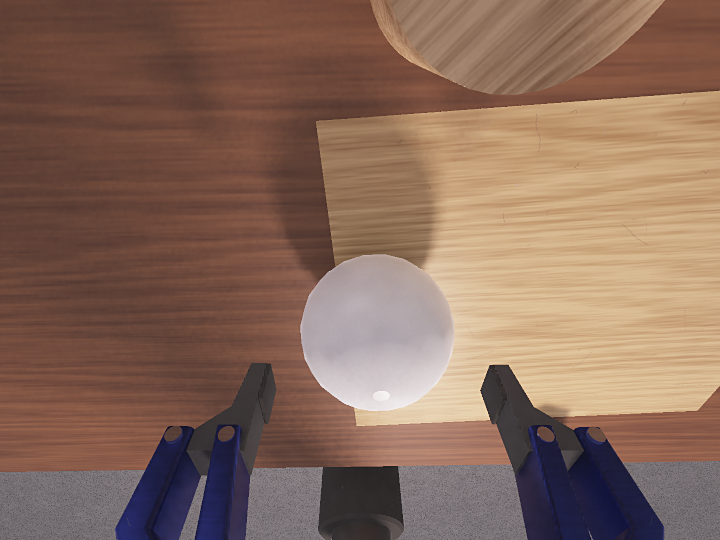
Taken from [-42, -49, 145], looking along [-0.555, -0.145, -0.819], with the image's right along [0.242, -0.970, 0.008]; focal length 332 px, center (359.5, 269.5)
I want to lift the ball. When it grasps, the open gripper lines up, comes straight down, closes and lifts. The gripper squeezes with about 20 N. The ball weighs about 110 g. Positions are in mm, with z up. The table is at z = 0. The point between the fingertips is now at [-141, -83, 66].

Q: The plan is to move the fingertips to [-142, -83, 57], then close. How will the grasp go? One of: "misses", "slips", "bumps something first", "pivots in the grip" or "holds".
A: slips

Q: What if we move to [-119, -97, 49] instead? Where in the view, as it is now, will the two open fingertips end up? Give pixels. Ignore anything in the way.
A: [326, 309] and [529, 310]

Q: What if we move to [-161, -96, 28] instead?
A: [313, 341] and [467, 342]

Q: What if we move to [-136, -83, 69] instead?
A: [274, 374] and [493, 375]

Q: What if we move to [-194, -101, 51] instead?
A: [306, 420] and [460, 420]
